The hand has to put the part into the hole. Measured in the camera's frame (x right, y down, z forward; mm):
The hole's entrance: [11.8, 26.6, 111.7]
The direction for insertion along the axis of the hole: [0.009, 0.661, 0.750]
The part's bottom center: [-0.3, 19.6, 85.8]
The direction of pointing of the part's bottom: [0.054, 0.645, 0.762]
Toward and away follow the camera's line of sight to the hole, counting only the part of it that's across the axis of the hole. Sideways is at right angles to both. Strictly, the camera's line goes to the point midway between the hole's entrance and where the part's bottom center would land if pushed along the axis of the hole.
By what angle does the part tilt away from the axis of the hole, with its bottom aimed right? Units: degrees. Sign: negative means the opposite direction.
2
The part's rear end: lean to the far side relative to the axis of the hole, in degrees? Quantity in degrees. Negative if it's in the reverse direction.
-1
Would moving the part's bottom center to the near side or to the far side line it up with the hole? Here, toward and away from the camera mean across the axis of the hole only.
far side
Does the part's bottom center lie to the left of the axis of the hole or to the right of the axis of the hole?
left
